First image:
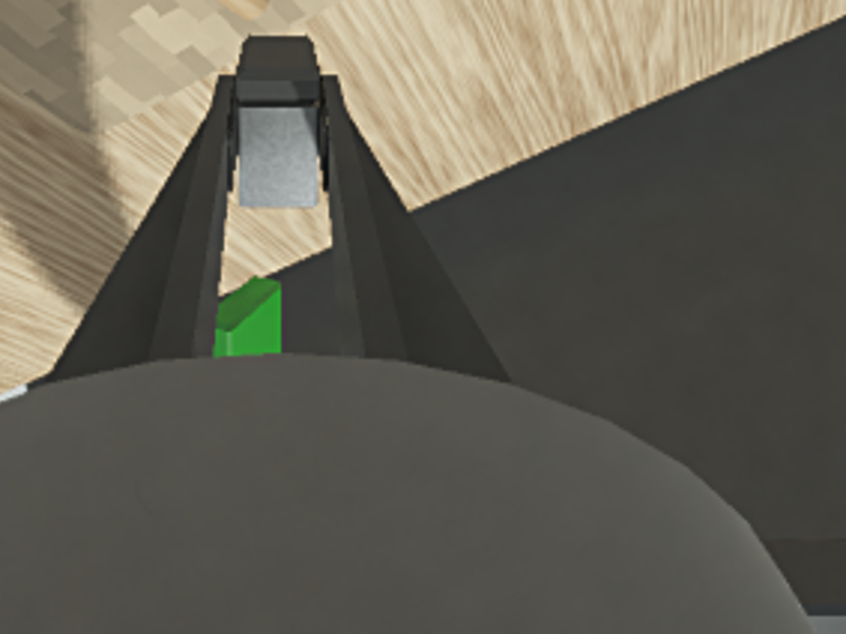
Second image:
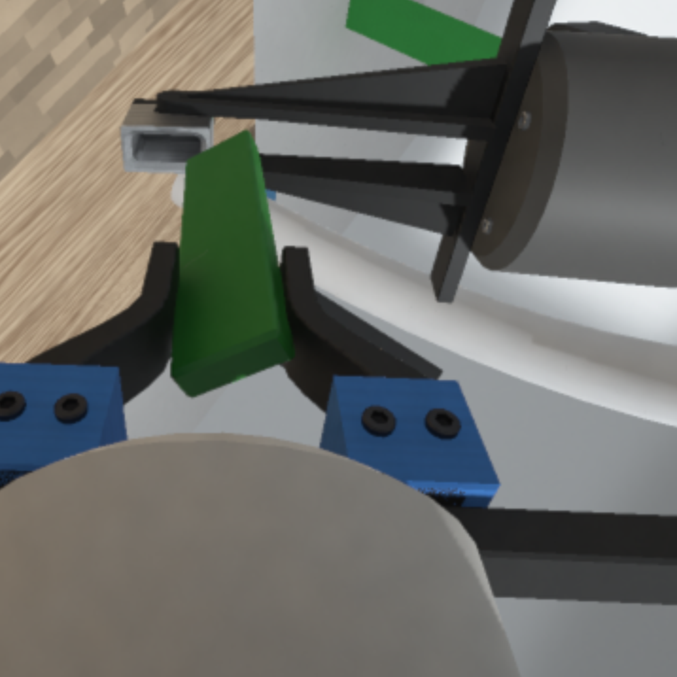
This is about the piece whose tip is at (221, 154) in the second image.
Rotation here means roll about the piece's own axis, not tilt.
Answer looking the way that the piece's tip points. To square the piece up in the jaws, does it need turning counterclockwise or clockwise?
Clockwise
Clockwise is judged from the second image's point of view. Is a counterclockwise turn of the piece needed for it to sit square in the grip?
No
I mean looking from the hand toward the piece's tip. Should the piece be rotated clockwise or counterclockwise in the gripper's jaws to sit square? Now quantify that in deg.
Clockwise, 30°
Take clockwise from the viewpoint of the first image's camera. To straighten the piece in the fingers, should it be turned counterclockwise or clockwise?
Counterclockwise
